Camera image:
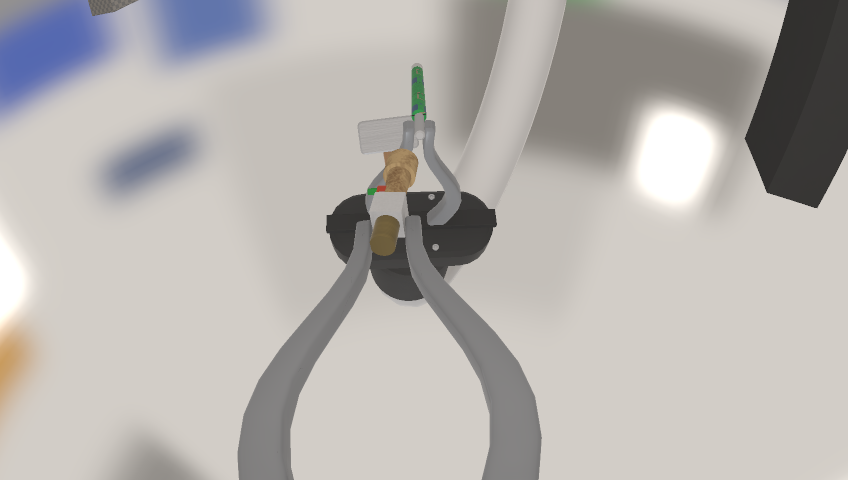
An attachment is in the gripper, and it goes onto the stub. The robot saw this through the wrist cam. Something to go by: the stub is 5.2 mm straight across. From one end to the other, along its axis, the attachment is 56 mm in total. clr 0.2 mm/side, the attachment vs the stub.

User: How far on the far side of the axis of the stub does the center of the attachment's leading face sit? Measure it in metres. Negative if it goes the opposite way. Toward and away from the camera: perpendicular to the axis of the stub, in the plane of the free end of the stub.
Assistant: 0.002
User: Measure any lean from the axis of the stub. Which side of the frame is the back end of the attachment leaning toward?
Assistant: Left
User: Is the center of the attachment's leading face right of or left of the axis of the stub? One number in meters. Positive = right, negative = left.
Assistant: -0.008
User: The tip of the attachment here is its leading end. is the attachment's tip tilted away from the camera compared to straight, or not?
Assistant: no
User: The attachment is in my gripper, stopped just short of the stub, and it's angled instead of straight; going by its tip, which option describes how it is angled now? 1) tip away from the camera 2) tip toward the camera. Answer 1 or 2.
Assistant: 2
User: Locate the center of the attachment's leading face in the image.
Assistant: (402, 161)
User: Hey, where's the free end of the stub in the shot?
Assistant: (419, 135)
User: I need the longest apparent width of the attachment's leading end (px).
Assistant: 31 px
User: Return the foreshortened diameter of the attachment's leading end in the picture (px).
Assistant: 26 px
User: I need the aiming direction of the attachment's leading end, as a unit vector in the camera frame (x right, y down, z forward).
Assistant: [0.10, -0.67, 0.73]
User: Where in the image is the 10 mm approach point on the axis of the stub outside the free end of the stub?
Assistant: (420, 144)
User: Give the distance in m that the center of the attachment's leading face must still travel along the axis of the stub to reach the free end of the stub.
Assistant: 0.025 m
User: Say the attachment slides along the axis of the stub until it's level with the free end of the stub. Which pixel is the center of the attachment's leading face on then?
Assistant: (403, 139)
